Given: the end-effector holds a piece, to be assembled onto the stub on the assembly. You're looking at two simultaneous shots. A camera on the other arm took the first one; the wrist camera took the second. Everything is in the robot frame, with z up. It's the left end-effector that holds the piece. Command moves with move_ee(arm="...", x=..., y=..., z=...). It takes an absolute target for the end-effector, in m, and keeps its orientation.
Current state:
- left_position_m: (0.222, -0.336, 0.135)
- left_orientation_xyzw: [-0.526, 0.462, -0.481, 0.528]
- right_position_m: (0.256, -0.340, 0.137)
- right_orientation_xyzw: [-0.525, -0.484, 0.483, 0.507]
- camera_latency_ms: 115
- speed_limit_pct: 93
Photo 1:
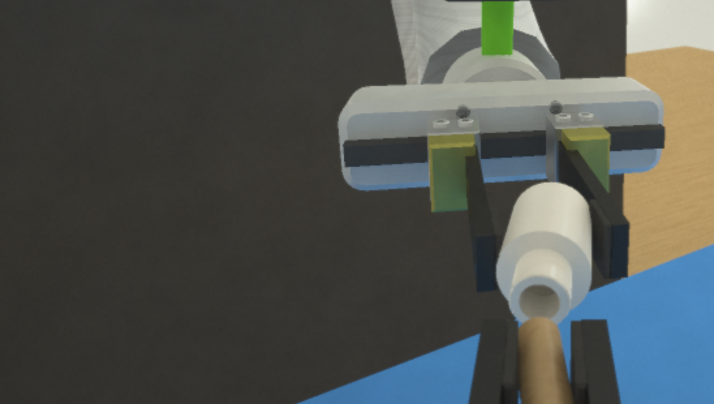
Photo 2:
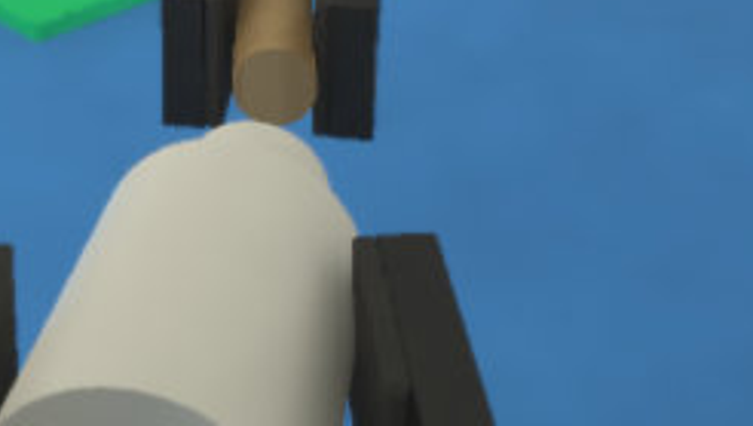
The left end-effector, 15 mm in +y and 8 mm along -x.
move_ee(arm="left", x=0.214, y=-0.321, z=0.135)
